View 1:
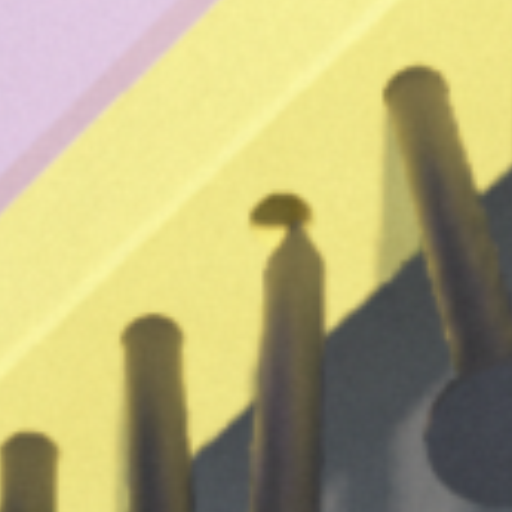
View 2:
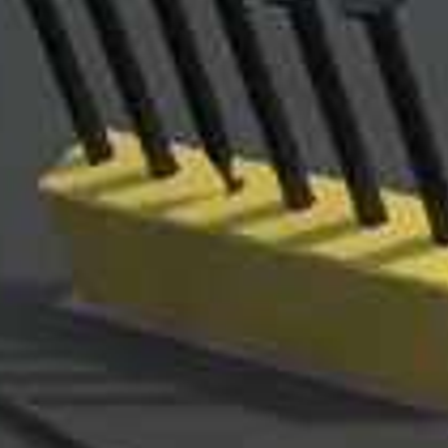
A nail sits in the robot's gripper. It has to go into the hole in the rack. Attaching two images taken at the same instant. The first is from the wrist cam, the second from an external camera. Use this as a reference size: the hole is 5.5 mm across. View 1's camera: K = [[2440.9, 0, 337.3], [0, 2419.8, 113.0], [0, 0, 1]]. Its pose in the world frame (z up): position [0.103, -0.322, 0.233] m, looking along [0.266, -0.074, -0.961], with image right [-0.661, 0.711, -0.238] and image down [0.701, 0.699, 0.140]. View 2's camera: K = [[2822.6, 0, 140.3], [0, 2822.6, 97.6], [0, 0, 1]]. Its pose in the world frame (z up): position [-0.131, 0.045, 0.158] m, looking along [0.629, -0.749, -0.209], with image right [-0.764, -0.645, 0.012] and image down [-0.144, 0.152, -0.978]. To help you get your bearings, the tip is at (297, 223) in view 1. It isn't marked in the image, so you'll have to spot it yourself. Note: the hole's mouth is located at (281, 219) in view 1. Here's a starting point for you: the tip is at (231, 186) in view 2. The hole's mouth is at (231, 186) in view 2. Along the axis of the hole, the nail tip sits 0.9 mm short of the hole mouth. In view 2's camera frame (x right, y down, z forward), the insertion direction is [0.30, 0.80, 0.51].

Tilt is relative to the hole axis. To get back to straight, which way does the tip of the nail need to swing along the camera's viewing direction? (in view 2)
Away from the camera
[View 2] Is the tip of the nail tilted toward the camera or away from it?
toward
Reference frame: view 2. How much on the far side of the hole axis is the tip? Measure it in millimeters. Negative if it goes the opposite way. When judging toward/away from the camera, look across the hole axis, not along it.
-1.3
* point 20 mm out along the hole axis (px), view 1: (302, 350)
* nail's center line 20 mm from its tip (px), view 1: (292, 353)
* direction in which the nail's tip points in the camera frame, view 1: [0.01, -0.46, 0.89]
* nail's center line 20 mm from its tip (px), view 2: (197, 88)
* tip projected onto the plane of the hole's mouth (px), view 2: (232, 190)
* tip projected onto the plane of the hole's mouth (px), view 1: (296, 218)
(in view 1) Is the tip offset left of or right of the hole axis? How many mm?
right, 1.3 mm
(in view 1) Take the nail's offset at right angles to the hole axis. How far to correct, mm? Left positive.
1.3 mm
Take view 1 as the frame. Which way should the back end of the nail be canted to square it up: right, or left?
It should be canted right.
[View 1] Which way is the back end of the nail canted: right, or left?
It's canted left.
